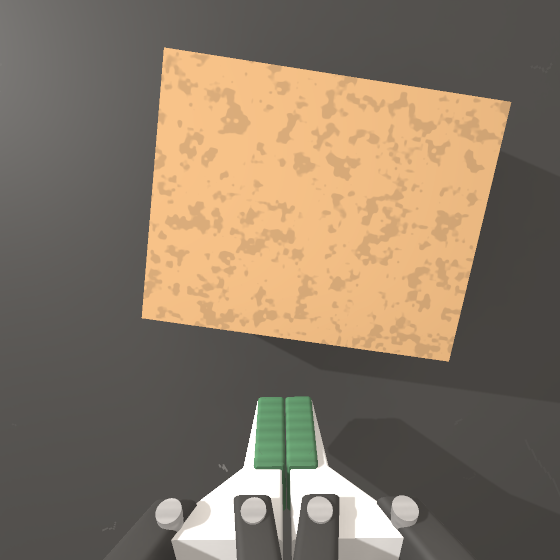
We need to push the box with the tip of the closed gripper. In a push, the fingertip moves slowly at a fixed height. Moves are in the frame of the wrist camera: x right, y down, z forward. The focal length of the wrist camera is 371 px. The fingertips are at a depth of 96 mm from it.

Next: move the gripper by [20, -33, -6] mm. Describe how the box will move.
It slides, and turns counterclockwise by about 20° (seen from above).
